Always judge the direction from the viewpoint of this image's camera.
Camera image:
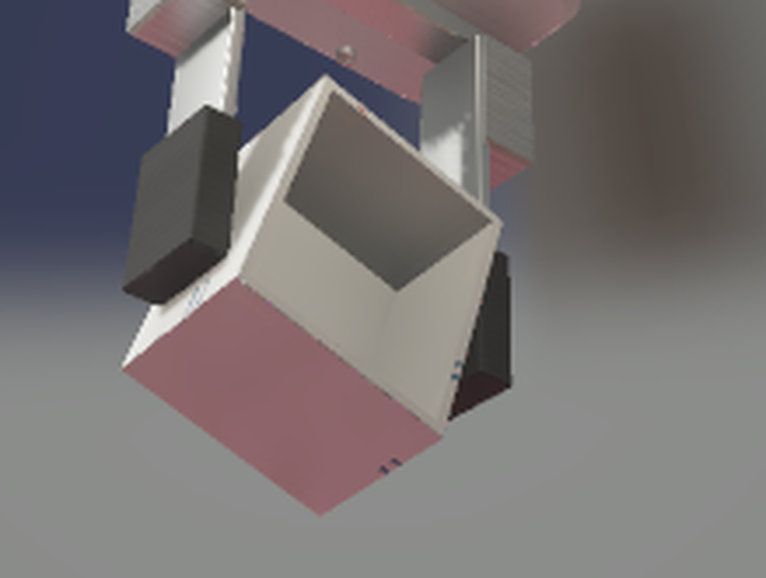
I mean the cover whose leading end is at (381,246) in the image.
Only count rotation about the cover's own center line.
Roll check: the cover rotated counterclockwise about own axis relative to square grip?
no
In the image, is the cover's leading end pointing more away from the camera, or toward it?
toward
